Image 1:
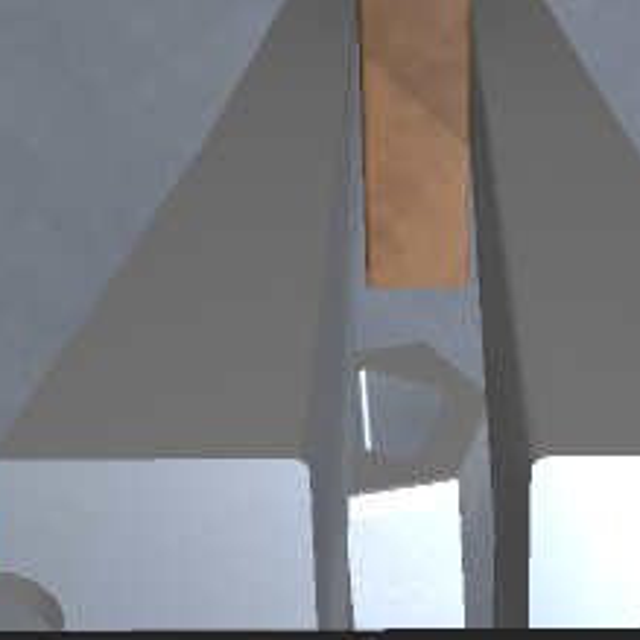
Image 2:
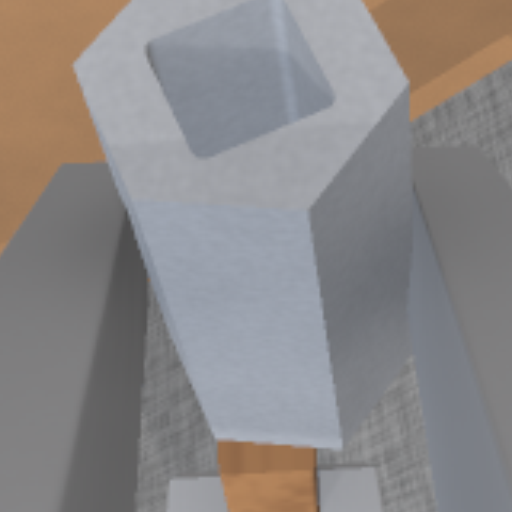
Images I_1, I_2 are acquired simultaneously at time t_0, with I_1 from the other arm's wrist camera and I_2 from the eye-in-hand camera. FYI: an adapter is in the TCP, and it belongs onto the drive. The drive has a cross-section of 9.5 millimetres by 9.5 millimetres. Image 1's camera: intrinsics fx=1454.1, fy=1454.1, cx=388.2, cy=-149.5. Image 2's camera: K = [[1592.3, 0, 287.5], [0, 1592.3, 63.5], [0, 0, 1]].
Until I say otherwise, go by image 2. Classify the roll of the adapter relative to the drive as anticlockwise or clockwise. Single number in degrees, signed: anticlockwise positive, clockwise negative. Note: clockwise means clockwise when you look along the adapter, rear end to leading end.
+21

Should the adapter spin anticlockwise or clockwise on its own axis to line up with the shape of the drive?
Clockwise

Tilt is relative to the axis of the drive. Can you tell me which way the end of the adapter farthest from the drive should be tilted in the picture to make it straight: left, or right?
Right

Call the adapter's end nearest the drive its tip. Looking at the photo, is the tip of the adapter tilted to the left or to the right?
To the right.
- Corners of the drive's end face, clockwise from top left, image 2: (216, 383), (310, 377), (315, 469), (218, 475)
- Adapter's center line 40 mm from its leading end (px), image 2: (246, 111)
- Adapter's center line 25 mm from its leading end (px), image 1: (399, 590)
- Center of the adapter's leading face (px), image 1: (386, 413)
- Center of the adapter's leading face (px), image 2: (291, 340)
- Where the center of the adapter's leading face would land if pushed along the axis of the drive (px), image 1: (381, 253)
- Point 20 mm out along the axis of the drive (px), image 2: (253, 346)
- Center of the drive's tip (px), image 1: (417, 254)
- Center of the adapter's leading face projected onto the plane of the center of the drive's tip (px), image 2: (299, 421)
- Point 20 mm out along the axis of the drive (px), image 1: (419, 413)
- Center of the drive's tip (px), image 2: (265, 425)

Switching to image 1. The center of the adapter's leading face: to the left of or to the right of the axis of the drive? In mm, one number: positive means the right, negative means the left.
-3.4

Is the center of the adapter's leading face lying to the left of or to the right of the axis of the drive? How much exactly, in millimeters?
Left, 3.4 mm
